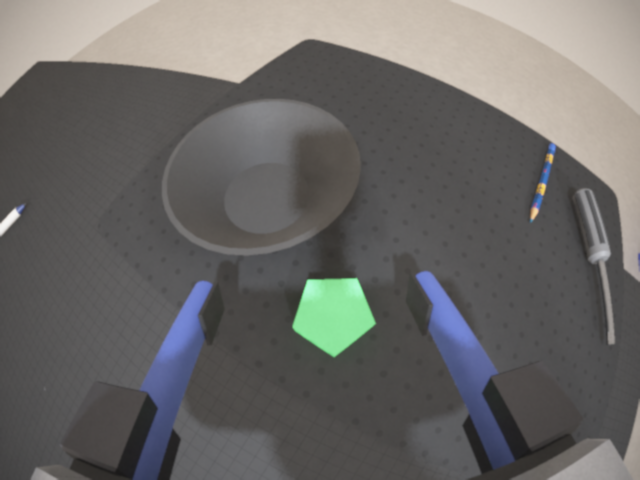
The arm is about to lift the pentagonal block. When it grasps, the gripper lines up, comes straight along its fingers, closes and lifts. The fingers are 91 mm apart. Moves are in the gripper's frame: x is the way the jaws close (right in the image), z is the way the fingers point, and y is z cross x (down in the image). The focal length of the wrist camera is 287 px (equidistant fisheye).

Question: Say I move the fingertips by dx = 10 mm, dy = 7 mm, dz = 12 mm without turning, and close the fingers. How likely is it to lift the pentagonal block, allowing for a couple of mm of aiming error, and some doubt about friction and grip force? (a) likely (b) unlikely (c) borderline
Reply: c

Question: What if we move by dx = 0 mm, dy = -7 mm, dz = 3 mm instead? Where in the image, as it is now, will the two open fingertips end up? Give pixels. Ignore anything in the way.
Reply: (220, 279) and (407, 271)

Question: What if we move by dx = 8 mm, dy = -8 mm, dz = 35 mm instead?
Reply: (247, 248) and (403, 241)

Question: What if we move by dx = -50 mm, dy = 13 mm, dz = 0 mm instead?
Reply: (145, 313) and (306, 314)

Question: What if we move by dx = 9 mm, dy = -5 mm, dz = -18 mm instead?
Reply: (229, 308) and (439, 297)

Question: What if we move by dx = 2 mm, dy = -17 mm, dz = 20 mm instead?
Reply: (229, 246) and (403, 239)

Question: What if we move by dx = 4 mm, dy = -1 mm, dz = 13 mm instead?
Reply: (234, 280) and (406, 272)
